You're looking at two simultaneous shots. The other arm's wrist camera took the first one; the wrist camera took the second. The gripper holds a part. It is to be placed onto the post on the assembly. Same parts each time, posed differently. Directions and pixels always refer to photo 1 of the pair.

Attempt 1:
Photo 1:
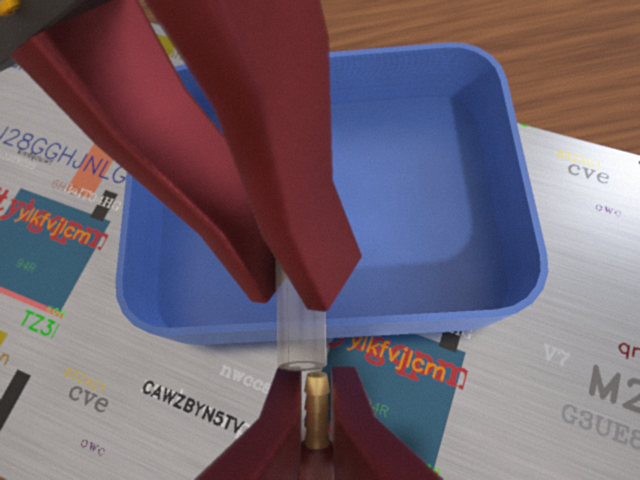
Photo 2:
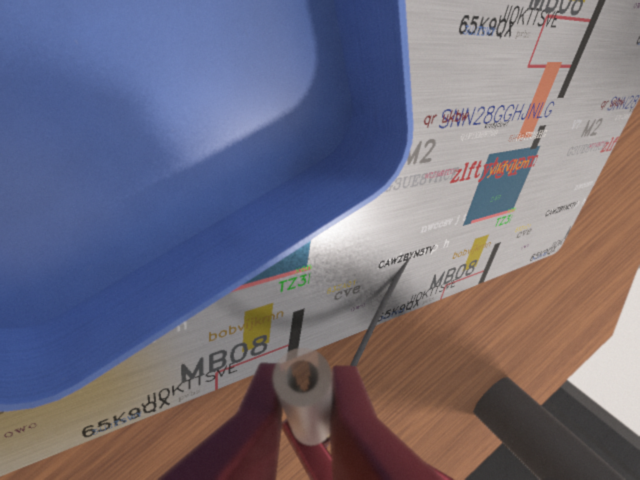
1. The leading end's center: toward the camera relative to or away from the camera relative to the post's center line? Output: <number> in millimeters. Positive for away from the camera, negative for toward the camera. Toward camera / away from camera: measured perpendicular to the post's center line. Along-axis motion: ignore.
1.9
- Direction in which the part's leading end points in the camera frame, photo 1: [0.02, 1.00, -0.07]
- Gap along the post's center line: 1.5 mm

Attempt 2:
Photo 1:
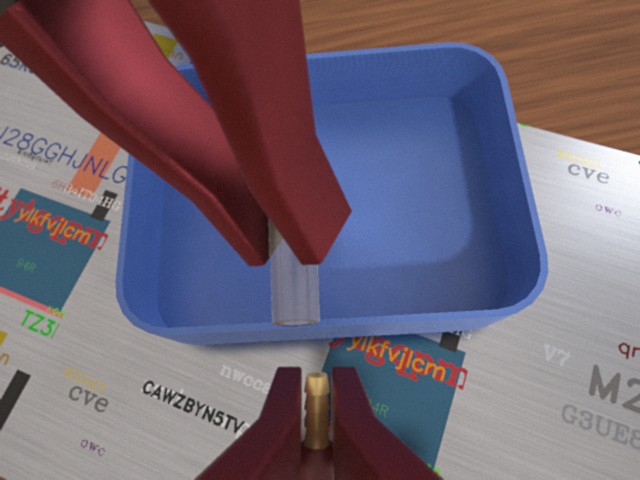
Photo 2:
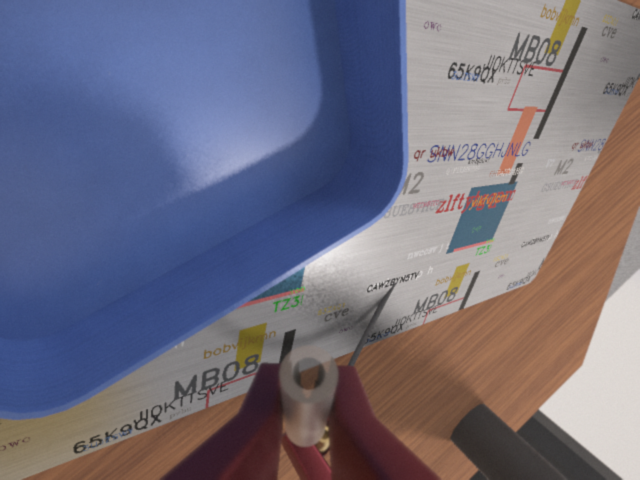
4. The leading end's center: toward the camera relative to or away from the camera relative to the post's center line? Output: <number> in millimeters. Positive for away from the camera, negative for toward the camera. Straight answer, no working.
4.5
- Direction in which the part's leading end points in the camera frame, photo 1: [0.04, 1.00, -0.04]
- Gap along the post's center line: 10.9 mm

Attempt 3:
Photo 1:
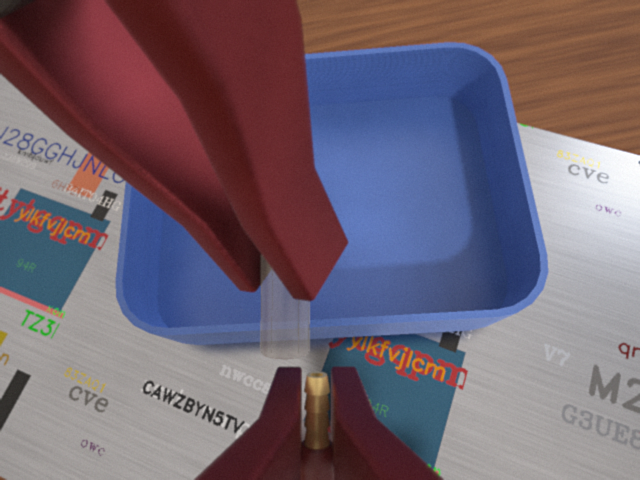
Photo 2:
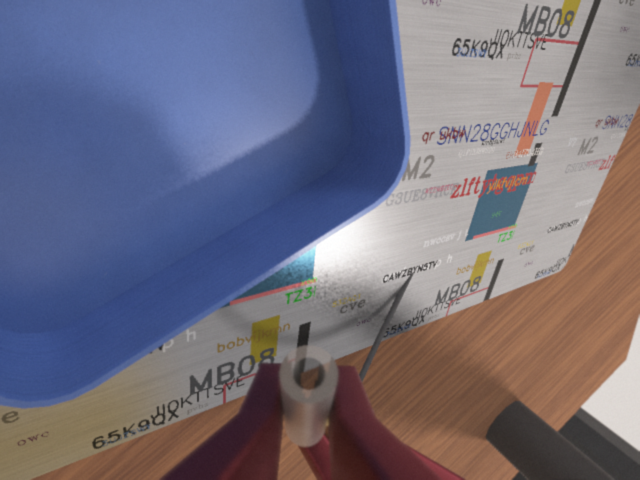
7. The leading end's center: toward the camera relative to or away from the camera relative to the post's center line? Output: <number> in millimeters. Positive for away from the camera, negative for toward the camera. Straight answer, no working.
2.5
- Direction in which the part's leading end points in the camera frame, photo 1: [-0.02, 1.00, 0.02]
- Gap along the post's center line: 4.4 mm

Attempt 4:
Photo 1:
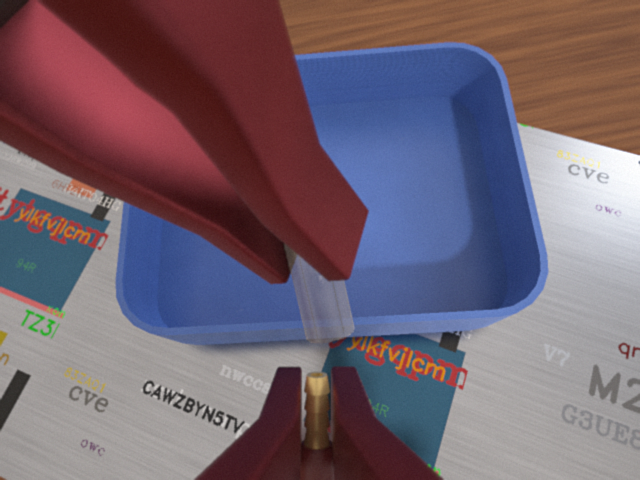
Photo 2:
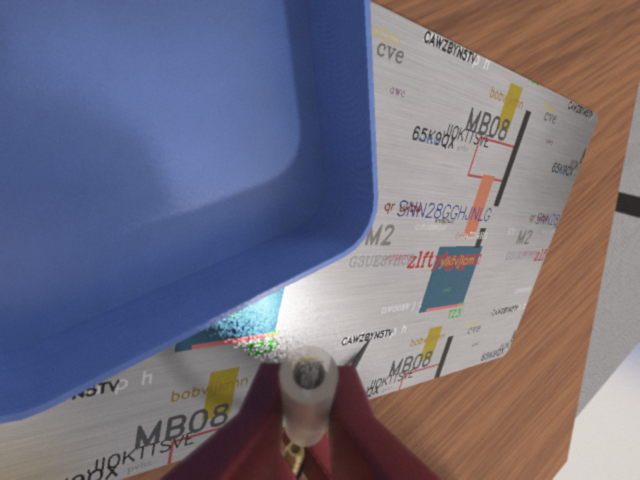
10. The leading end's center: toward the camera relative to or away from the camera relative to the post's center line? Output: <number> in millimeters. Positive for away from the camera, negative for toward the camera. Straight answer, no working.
1.4
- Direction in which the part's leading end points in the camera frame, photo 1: [0.22, 0.97, 0.10]
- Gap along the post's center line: 8.9 mm
